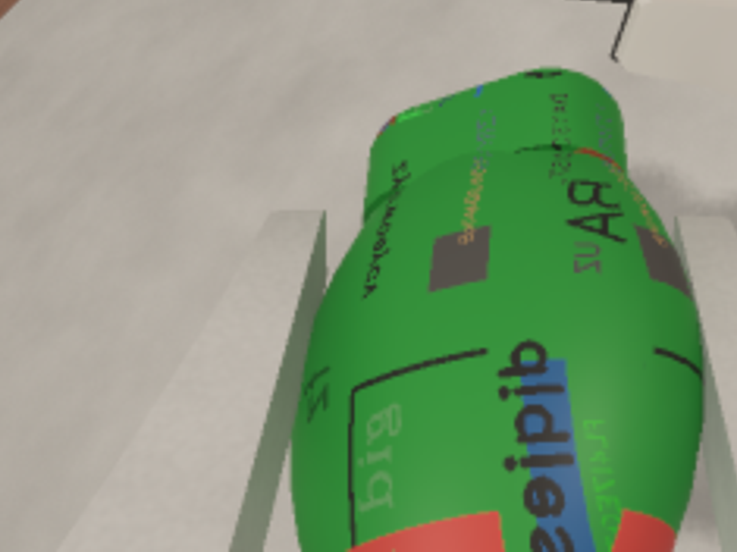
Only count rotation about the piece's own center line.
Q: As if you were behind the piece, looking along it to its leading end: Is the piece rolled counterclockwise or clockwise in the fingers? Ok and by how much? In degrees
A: counterclockwise, 26.8°
